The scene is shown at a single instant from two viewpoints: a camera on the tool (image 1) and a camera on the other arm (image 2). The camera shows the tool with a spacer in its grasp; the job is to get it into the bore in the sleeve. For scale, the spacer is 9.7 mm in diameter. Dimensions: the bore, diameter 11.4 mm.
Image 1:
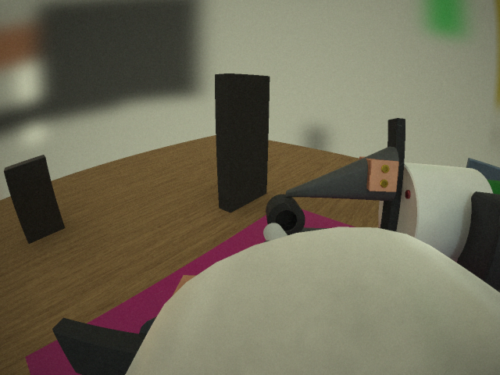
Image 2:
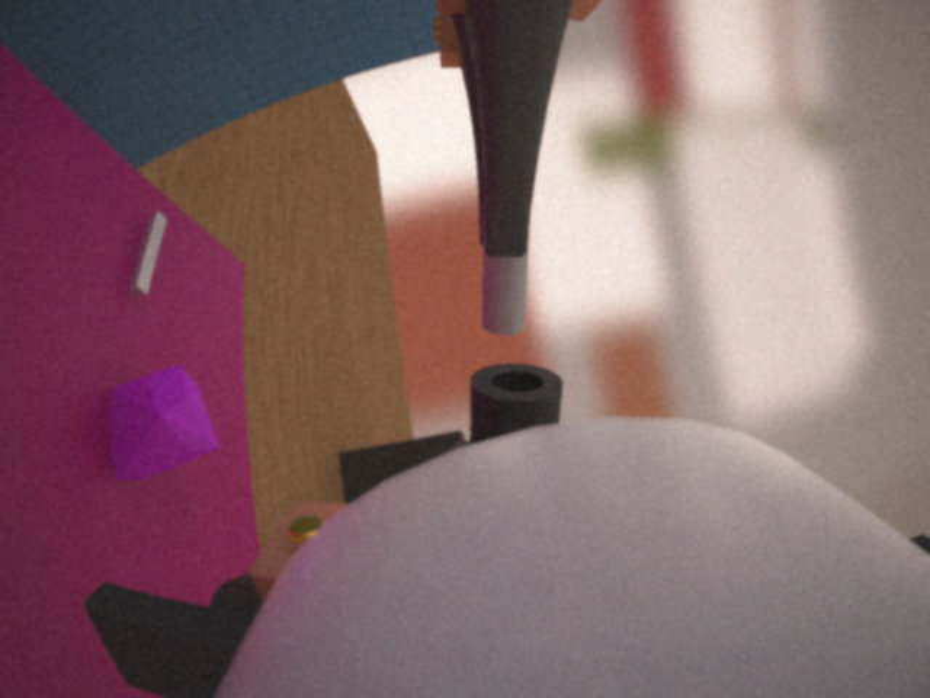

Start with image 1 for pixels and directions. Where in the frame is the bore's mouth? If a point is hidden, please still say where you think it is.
(286, 221)
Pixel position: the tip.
(272, 232)
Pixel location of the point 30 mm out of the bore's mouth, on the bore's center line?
(294, 241)
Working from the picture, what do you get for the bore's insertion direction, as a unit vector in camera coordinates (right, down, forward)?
[0.01, -0.19, 0.98]
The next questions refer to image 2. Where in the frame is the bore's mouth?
(516, 380)
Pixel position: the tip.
(503, 325)
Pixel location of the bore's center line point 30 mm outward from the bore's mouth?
(521, 242)
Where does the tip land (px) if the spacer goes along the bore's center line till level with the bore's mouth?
(502, 367)
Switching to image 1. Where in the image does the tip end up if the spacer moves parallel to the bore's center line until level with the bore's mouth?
(271, 225)
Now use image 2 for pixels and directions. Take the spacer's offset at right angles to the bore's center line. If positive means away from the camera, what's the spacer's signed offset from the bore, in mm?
+8 mm
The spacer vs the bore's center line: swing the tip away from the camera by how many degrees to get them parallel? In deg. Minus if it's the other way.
-9
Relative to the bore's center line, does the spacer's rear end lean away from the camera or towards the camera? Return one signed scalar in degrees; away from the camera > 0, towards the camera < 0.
-9
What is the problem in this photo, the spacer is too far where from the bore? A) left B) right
A
